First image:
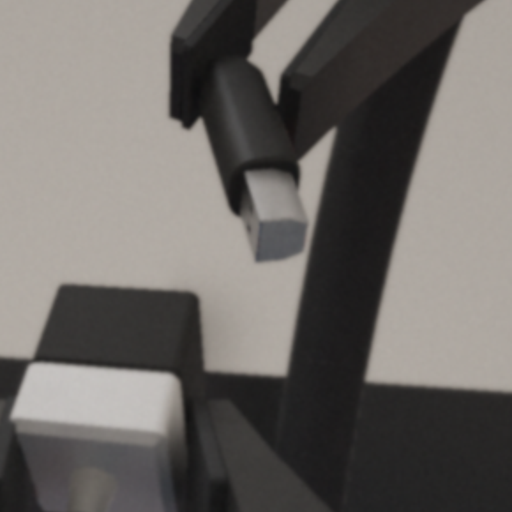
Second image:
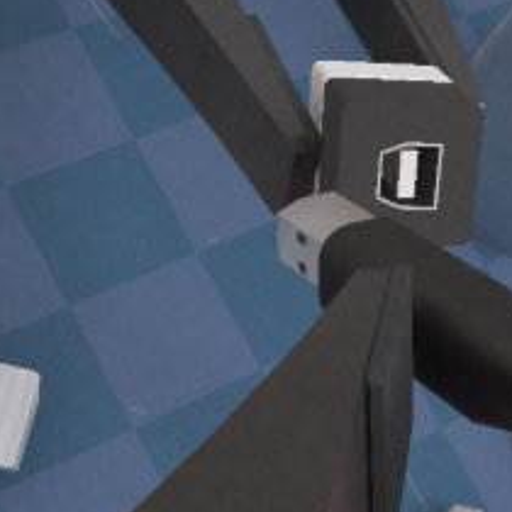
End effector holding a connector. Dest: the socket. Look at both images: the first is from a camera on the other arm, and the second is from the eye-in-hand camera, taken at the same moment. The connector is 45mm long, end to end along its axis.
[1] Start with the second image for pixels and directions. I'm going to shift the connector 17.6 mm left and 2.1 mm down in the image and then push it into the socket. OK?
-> Not yet. That move goes the wrong way. Swing the connector's back end 19° left and 3° up in the image, pivoting on its leading end. Twist it 6° clockwise, as seen from its back end. Move the connector 17.6 mm right and 2.1 mm down in the image. Then guide it straight in.
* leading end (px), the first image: (282, 240)
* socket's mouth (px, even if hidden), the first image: (134, 339)
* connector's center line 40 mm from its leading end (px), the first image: (230, 91)
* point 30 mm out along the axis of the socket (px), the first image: (174, 199)
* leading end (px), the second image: (305, 229)
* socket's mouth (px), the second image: (409, 176)
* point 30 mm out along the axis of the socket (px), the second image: (472, 256)
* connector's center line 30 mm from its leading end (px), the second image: (456, 330)
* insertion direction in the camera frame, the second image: [-0.29, -0.43, 0.85]
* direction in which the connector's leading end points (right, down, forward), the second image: [-0.59, -0.41, 0.69]
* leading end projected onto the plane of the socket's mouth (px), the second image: (276, 172)
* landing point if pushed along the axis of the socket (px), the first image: (262, 349)
